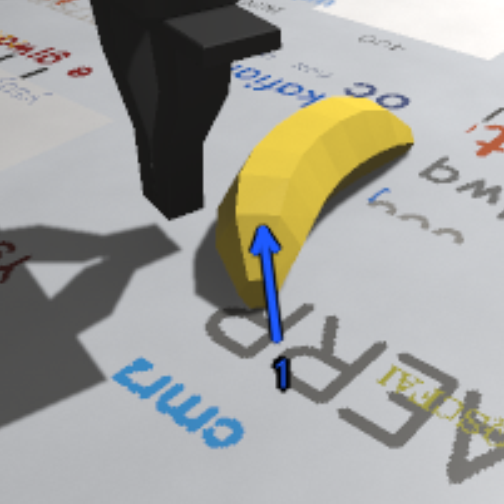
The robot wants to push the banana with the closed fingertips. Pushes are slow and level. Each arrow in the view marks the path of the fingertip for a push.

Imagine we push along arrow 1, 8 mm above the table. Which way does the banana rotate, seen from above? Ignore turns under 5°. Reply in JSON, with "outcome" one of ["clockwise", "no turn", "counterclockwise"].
{"outcome": "clockwise"}
